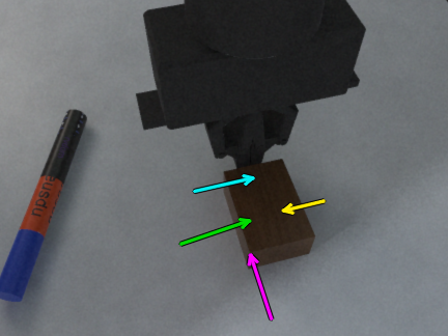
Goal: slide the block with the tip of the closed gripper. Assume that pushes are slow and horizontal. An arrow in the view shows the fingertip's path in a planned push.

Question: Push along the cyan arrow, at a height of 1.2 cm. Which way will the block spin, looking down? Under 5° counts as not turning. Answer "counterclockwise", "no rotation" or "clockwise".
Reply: clockwise
